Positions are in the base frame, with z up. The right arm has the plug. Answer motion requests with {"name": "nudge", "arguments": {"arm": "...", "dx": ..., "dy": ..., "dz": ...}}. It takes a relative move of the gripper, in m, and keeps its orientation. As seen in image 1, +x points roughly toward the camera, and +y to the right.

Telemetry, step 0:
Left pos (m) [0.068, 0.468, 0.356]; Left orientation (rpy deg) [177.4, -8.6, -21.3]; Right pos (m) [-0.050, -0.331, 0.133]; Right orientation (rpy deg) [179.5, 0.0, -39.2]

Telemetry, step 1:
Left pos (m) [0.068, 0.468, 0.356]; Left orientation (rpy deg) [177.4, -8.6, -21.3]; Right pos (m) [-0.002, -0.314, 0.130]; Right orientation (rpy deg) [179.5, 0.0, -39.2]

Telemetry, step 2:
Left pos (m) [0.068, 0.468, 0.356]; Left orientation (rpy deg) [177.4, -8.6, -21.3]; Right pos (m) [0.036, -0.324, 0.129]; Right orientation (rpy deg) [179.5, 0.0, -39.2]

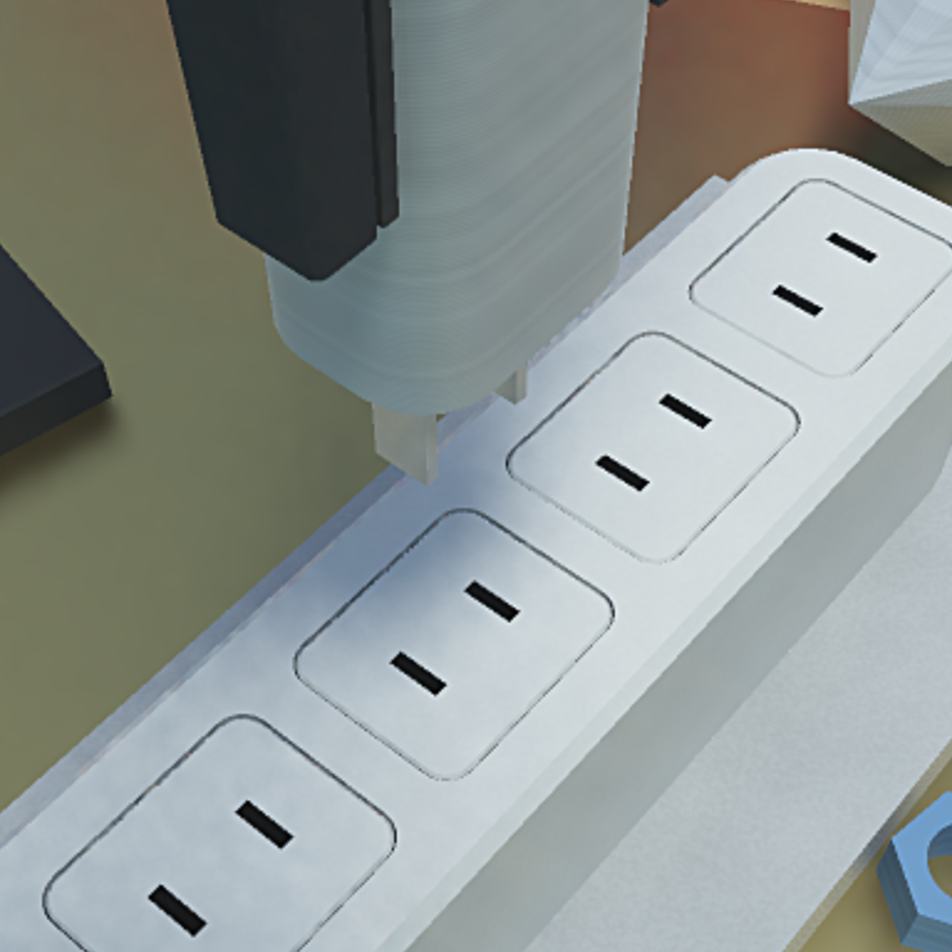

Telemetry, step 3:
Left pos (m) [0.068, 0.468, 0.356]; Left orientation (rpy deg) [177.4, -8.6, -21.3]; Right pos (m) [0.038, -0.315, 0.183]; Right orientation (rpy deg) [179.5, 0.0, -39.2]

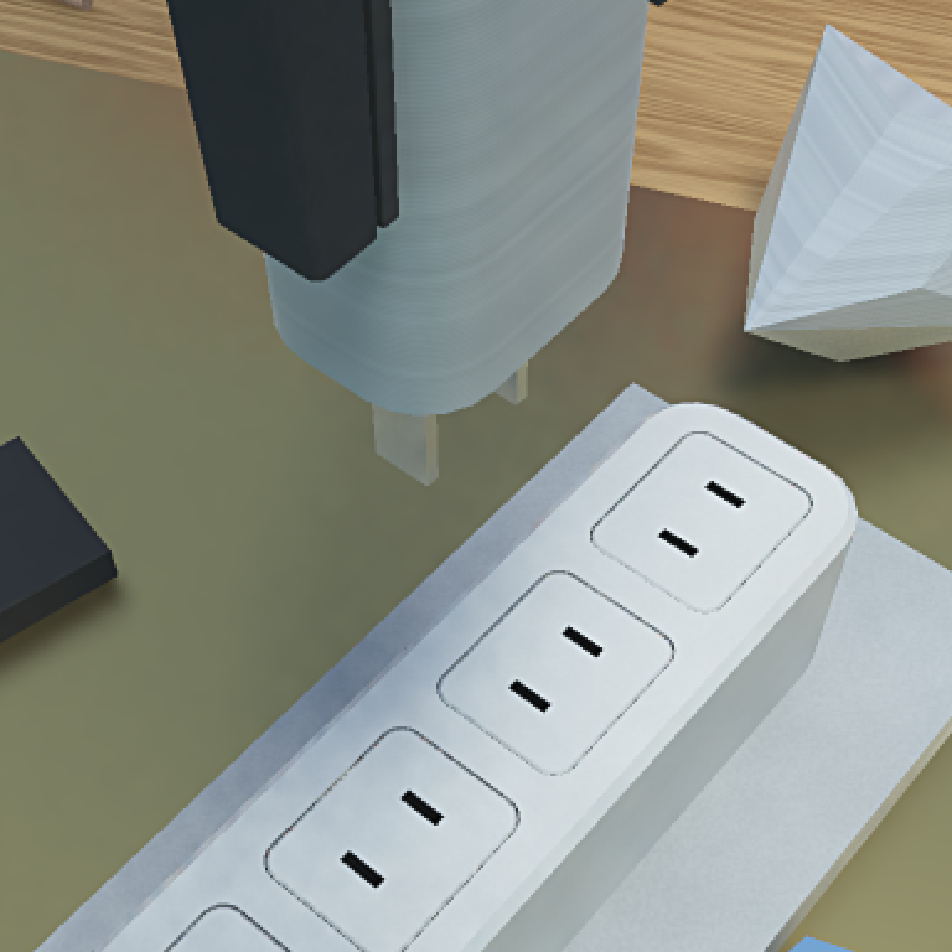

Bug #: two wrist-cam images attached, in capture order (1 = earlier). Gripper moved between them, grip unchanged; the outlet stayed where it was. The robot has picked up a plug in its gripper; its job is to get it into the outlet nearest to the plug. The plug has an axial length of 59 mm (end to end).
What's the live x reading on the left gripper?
0.068 m

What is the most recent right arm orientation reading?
[179.5, 0.0, -39.2]

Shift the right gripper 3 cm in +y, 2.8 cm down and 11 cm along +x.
{"name": "nudge", "arguments": {"arm": "right", "dx": 0.110, "dy": 0.030, "dz": -0.028}}
